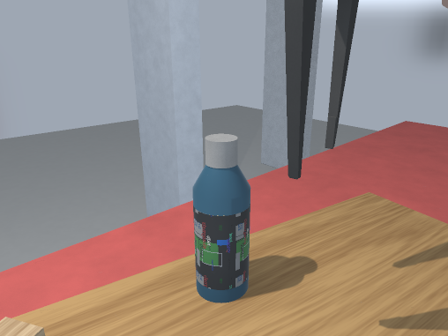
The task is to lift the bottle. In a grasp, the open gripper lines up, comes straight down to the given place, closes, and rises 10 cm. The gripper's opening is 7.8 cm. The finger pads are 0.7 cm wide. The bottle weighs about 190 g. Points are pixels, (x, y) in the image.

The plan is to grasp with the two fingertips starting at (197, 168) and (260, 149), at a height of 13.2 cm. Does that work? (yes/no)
yes
